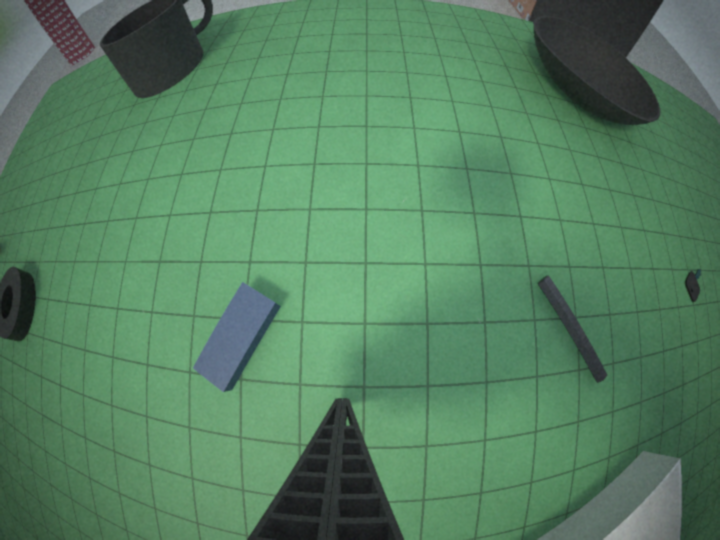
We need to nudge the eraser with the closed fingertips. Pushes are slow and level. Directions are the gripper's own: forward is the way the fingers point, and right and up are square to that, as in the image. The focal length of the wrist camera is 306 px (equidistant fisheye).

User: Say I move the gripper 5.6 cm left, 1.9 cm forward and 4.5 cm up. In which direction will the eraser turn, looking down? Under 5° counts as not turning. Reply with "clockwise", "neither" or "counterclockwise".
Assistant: counterclockwise
